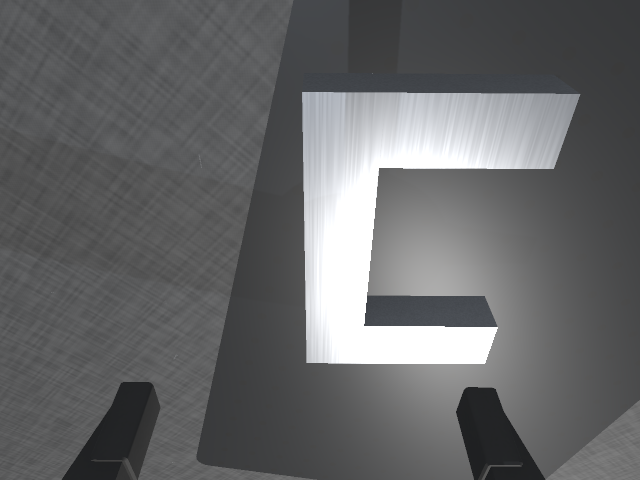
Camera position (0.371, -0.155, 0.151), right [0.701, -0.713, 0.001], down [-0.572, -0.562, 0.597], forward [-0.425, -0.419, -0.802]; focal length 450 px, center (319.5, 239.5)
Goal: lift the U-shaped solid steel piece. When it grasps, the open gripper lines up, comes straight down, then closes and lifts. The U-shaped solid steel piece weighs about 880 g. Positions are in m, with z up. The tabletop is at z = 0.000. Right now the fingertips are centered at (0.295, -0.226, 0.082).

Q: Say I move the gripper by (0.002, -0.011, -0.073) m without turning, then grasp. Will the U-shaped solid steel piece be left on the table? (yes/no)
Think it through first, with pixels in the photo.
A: Open fingertips: (236, 244) and (433, 249)
Their height above the table: 0.009 m
Way in: clear.
The fingers overlap it by 0.010 m from their tips.
Width at the pads: 0.024 m
Once gripped, the pads press on it head-on.
Weight: about 880 g
Center of mass: (386, 242), 0.020 m horizontally from the middle of where it's gripped
The pads can hold that.
Answer: no
